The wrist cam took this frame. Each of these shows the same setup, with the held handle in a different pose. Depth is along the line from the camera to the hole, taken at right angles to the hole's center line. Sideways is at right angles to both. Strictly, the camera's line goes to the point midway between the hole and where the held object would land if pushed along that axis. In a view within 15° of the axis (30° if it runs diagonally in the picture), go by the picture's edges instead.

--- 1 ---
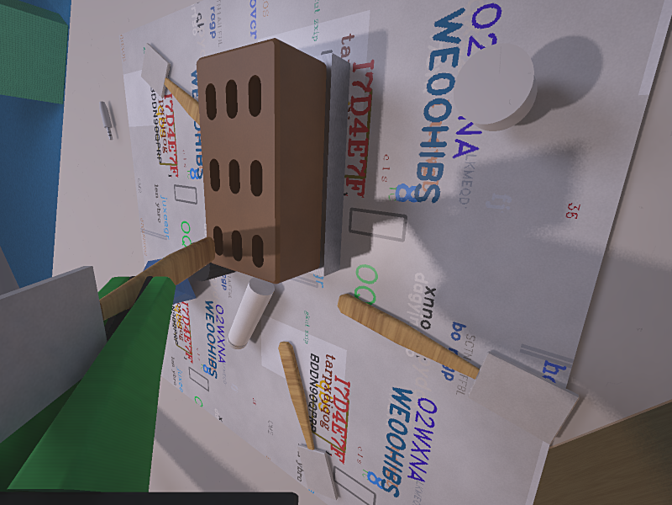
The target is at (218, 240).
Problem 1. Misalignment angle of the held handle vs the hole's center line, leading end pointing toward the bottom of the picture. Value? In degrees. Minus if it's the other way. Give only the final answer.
-8

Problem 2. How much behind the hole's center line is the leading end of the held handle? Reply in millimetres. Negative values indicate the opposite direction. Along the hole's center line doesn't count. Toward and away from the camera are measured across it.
1.0

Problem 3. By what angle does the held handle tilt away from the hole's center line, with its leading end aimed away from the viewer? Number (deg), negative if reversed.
34
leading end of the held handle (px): (212, 247)

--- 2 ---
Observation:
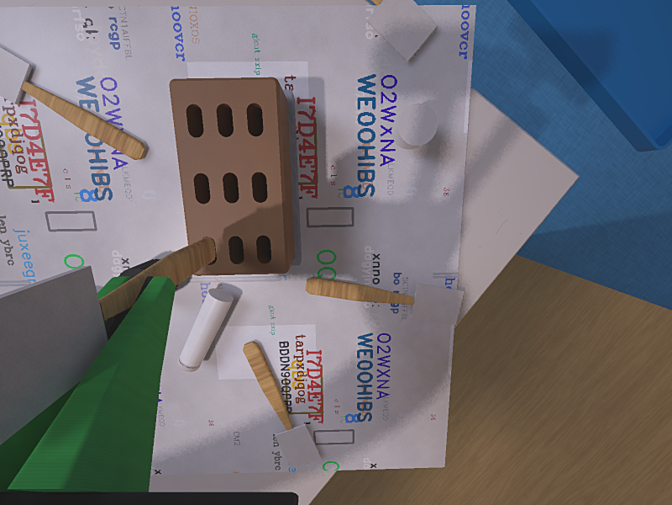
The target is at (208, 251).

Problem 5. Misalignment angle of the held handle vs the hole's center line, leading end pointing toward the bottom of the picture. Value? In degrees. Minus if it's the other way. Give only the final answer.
-1

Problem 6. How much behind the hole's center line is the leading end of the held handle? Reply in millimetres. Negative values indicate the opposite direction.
-7.6

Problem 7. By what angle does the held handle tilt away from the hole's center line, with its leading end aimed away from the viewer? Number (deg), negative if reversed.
-2
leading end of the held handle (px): (212, 247)

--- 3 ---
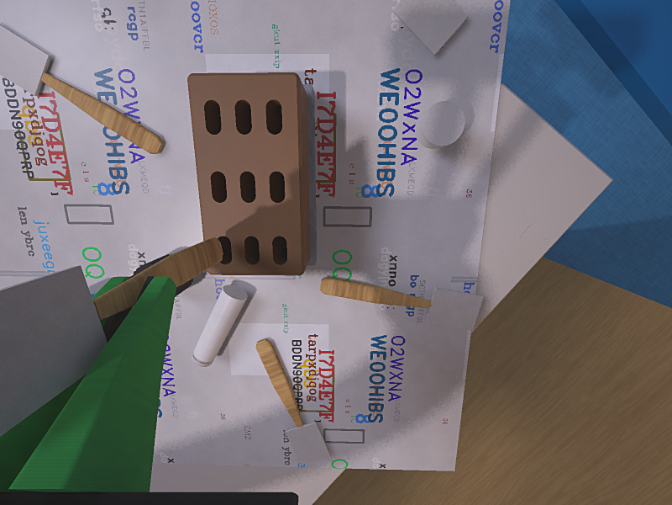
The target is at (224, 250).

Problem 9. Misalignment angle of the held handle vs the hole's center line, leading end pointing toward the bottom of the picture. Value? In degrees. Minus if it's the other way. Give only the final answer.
1

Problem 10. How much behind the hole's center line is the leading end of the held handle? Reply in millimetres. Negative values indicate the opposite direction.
-1.7

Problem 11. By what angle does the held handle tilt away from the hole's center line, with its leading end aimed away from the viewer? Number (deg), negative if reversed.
-2
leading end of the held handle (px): (219, 248)

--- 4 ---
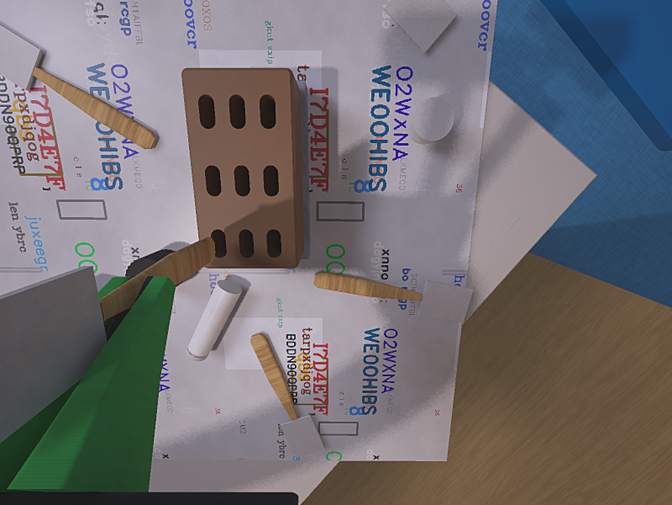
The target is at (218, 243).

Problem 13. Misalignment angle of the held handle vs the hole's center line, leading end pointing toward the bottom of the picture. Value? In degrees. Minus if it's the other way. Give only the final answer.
0

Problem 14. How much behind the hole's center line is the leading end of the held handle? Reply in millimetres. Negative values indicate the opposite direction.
0.0

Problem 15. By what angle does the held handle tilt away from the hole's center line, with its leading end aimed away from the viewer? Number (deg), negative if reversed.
0
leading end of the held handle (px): (212, 247)

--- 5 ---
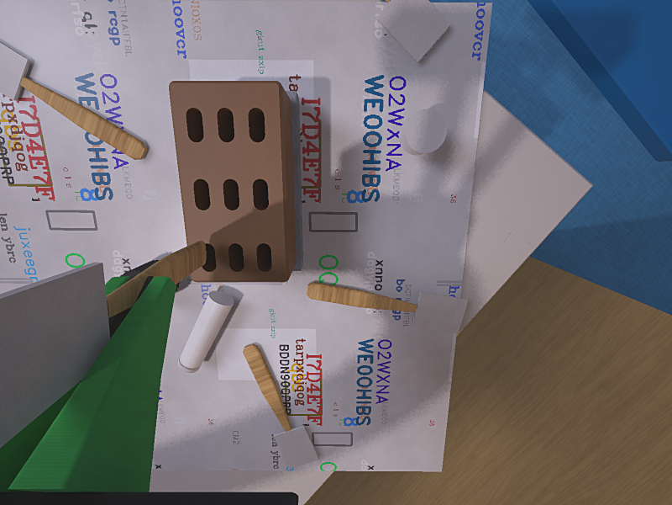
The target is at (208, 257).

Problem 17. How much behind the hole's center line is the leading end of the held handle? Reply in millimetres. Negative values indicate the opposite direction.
-2.9

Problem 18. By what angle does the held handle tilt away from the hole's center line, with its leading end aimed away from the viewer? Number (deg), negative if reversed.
5
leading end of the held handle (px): (203, 251)
